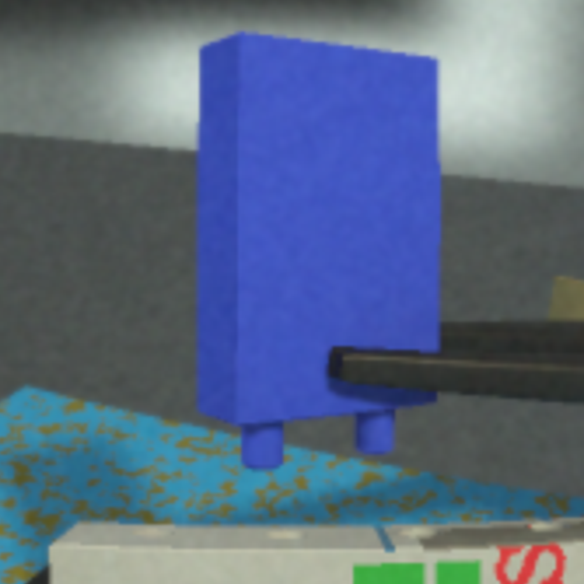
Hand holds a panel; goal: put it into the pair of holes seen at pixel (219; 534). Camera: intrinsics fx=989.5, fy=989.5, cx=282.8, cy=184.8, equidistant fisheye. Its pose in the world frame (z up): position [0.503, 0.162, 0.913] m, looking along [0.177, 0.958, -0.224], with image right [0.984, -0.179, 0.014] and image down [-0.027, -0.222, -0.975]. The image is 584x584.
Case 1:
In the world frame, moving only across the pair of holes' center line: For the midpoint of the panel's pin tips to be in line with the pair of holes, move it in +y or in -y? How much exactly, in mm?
Hard to tell from this view: probably between 0.0 mm and 12.0 mm +y. I'd look again from closer, or from another side.
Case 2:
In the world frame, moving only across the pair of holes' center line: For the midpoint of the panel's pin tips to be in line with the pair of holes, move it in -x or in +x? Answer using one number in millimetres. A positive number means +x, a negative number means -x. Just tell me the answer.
-15.4
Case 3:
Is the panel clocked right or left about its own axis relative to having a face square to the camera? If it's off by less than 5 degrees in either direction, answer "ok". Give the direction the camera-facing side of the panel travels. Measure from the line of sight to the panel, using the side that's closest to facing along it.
Right
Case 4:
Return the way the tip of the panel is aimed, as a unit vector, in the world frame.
[-0.04, -0.27, -0.96]
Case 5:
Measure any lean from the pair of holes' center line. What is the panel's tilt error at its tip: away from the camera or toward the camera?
The tip is off by 7° away from the camera.
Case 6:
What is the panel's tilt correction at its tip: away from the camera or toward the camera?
The tip needs 7° toward the camera.
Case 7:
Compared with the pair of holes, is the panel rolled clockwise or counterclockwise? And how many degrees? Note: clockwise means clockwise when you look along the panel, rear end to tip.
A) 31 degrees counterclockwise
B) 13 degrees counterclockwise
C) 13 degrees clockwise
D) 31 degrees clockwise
A
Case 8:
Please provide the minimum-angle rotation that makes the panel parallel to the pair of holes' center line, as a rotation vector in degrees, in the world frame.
[-7, 1, 0]
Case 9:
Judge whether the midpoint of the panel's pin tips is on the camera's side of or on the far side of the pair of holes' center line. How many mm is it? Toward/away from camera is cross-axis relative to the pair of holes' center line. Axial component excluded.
Can't tell exactly from this view: probably between 8.0 mm to the camera's side and 5.0 mm to the far side. A closer look or another angle would help.
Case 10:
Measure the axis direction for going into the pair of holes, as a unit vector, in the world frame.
[-0.06, -0.38, -0.92]
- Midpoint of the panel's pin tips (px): (320, 458)
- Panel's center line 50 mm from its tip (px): (322, 134)
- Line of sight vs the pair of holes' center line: 80 degrees
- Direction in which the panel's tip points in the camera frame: [-0.01, 1.00, -0.05]
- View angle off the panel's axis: 77 degrees
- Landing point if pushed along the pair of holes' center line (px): (320, 533)
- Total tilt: 7 degrees
